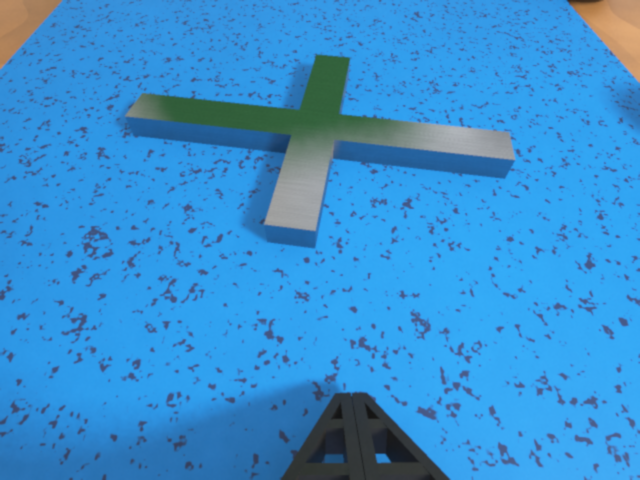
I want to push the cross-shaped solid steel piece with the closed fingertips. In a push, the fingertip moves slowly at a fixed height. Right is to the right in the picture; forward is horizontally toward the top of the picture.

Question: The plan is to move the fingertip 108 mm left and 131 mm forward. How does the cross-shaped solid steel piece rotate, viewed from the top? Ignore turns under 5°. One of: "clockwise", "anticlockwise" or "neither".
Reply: neither
